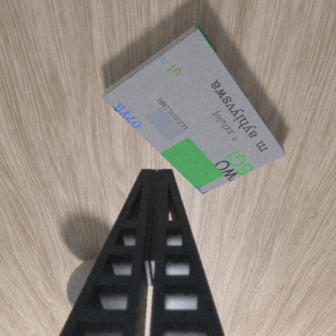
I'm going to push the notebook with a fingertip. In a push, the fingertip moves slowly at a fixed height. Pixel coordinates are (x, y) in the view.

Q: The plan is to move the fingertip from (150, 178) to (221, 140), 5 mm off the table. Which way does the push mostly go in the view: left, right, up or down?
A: right

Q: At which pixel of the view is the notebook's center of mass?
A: (200, 124)

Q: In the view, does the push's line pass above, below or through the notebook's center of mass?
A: Below it

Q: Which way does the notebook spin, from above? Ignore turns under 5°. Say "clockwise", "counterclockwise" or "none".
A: counterclockwise
